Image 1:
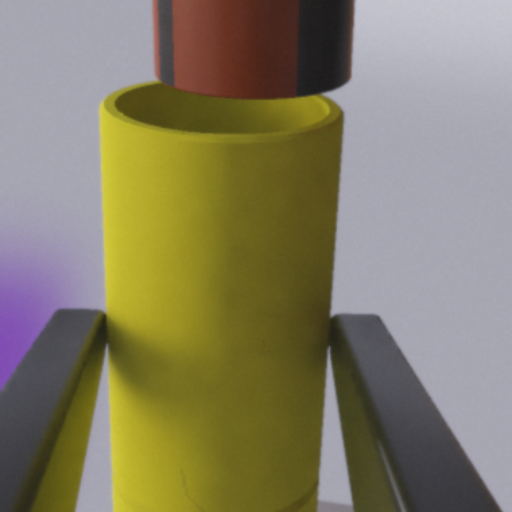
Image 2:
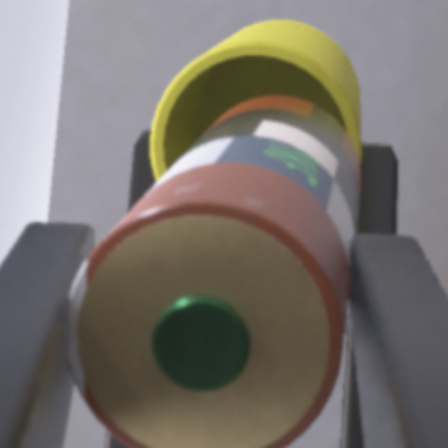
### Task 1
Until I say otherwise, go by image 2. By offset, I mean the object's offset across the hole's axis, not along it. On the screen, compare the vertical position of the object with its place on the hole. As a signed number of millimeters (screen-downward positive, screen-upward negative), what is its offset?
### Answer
+2.9 mm
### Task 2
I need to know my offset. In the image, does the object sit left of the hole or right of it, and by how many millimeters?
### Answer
Right of it, 2.6 mm
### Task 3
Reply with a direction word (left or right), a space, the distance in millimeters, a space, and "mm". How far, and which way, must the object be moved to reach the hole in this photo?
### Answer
left 2.6 mm
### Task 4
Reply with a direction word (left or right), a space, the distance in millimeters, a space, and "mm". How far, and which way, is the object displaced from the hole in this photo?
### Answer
right 2.6 mm
